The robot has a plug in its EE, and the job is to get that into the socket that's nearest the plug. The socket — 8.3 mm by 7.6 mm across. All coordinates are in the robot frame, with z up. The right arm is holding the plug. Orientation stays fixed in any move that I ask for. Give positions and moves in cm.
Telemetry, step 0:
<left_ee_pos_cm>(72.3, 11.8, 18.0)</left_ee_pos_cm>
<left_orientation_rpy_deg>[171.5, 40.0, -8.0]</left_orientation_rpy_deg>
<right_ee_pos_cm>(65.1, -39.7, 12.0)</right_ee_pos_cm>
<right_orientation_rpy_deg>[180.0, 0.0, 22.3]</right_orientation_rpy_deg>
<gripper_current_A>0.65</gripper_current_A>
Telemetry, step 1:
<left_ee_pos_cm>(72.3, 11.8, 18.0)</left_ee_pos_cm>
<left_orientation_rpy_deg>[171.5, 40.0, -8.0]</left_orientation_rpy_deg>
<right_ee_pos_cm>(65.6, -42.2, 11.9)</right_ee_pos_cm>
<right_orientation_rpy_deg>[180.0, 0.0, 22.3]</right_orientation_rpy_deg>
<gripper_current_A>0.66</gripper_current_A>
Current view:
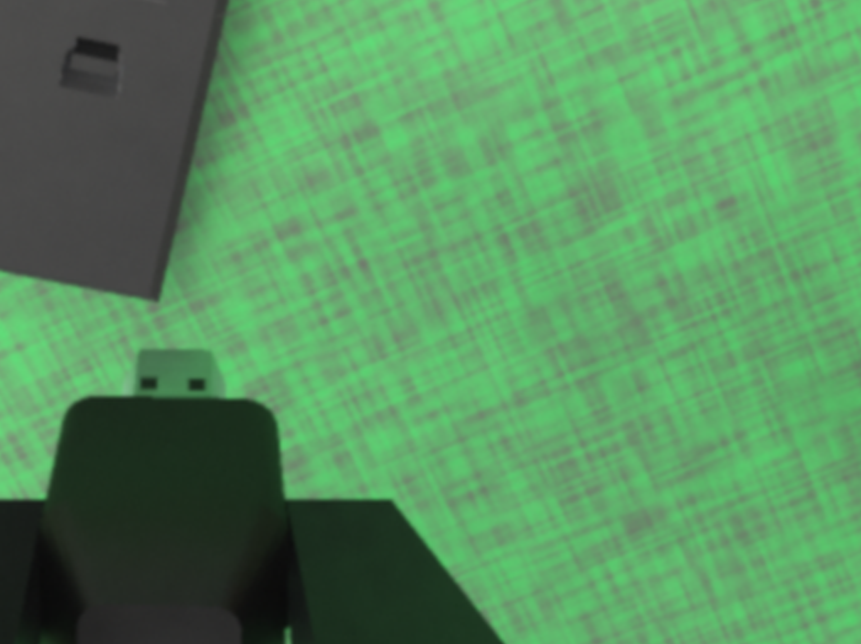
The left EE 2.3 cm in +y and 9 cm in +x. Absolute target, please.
(81.3, 14.1, 18.0)
